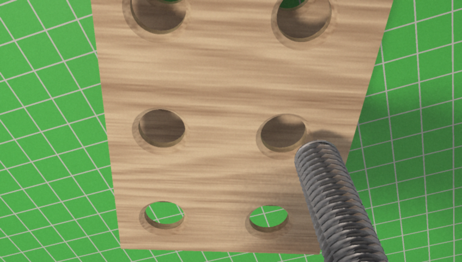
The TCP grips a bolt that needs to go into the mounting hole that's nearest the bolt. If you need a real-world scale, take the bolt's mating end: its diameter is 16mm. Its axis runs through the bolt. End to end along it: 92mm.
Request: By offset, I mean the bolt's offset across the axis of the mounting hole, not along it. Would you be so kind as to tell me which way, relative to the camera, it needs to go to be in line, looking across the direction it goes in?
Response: Toward the camera
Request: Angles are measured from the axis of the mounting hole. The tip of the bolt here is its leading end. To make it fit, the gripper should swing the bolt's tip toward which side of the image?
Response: Right
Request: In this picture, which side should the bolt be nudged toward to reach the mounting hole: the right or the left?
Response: It should be nudged toward the left.
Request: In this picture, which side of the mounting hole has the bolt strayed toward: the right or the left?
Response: It has strayed toward the right.
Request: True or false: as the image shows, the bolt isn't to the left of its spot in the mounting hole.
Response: True
